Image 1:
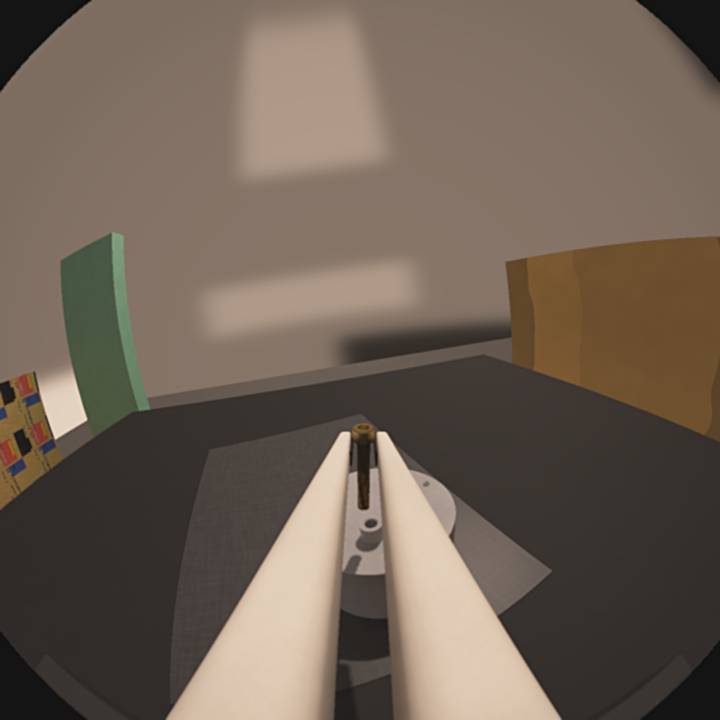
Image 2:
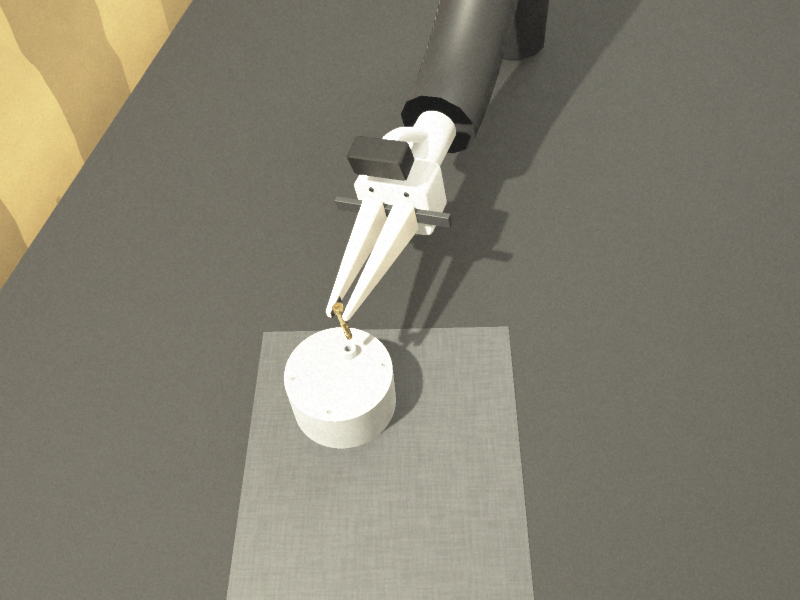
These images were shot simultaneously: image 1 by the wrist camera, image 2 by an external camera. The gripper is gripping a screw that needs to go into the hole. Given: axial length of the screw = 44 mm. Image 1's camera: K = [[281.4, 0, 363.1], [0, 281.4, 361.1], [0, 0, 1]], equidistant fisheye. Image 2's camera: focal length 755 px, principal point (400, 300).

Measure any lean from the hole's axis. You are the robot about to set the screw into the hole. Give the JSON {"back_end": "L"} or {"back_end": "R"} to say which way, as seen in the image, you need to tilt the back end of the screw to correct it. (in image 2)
{"back_end": "R"}
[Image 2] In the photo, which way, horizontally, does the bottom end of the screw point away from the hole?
Right
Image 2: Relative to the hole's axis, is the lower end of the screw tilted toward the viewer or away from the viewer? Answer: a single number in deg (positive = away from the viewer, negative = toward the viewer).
-3.8
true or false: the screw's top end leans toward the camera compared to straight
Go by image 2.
false
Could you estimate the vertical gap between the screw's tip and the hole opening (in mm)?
14 mm
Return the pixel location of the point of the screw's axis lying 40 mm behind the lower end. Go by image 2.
(338, 308)
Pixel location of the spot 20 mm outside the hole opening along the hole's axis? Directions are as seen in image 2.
(345, 335)
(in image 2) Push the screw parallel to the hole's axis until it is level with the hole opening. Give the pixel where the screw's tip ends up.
(351, 346)
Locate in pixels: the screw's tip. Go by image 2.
(349, 337)
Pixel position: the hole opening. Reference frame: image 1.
(370, 523)
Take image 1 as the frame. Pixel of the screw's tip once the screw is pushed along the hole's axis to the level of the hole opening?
(367, 526)
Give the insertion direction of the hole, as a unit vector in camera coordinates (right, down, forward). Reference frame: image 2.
[0.05, 0.59, 0.80]
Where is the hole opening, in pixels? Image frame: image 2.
(348, 348)
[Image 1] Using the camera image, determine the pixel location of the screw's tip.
(363, 507)
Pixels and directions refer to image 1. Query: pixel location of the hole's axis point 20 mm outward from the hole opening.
(365, 494)
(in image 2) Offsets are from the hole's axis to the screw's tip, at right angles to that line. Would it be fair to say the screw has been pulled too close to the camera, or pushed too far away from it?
pushed
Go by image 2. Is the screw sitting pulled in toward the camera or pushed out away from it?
Pushed out away from the camera, 1 mm.
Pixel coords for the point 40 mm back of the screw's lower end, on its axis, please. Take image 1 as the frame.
(363, 435)
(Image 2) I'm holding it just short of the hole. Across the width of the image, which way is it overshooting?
To the right.
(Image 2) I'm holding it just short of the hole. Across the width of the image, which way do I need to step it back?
To the left.
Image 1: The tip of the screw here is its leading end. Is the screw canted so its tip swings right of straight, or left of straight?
Left
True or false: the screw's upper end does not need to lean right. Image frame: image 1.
true
